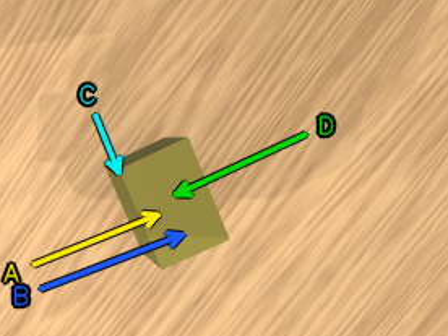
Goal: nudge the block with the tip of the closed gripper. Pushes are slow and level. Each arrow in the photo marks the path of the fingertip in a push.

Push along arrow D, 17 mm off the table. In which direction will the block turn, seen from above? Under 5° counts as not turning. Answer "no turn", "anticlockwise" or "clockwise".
no turn
